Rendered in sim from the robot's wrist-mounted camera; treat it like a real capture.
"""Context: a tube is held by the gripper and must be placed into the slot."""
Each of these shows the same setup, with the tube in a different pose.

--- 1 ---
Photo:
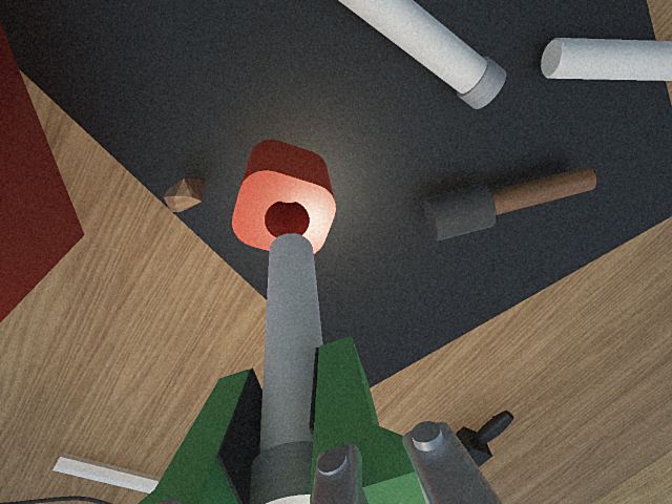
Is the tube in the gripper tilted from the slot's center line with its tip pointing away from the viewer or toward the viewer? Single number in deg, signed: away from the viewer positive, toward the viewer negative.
-6
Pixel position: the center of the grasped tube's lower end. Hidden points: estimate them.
[291, 250]
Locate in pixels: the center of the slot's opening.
[287, 220]
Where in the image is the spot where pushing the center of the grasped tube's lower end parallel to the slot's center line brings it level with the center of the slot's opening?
[291, 228]

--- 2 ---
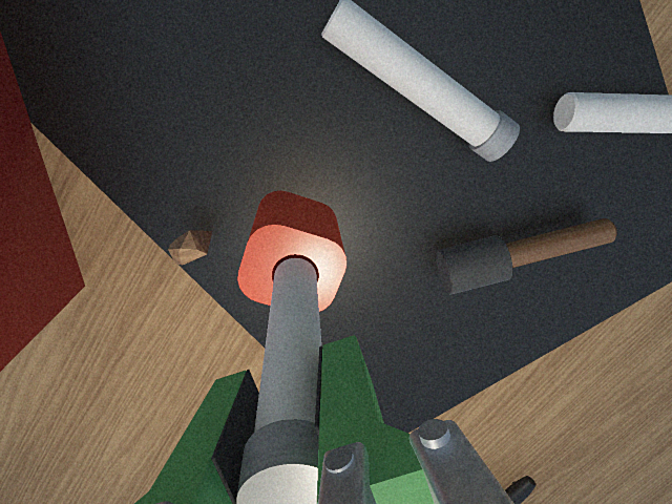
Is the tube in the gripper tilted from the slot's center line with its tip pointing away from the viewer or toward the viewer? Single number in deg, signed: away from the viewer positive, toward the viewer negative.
0
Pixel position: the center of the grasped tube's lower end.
[295, 275]
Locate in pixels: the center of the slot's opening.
[295, 275]
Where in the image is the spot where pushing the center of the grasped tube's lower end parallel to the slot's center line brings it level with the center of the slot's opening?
[295, 275]

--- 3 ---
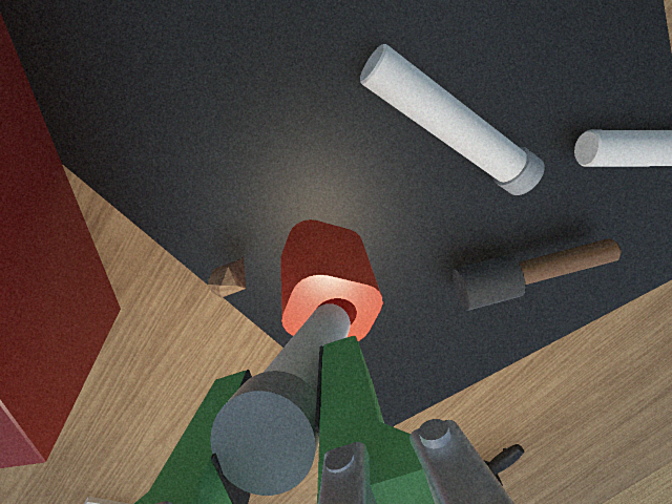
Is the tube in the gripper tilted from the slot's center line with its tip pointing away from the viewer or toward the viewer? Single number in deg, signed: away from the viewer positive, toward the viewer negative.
31
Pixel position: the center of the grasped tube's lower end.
[330, 323]
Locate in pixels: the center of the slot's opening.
[335, 315]
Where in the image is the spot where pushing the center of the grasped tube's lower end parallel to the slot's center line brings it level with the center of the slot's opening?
[328, 312]
